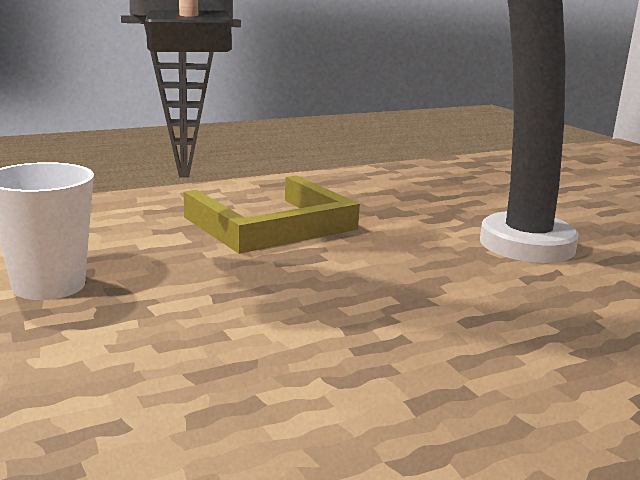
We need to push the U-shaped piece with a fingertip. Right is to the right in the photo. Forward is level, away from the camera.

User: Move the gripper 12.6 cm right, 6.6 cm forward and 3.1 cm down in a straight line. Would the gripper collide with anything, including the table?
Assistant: No.
